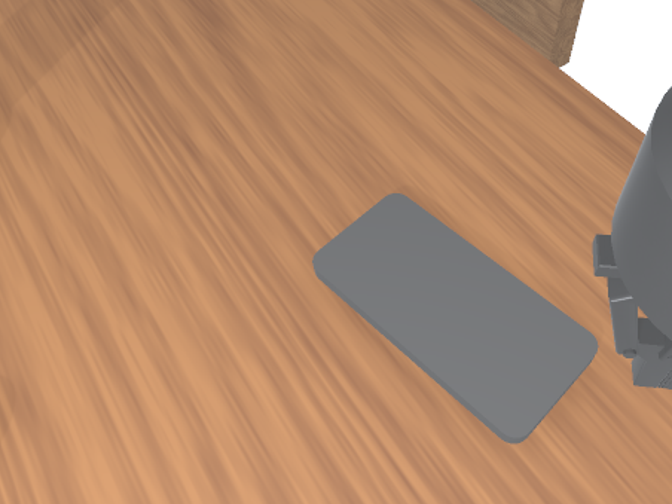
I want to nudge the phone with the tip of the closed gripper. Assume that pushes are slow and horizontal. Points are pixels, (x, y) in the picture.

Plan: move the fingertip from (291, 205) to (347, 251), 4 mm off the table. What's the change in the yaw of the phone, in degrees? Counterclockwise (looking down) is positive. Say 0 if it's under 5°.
0
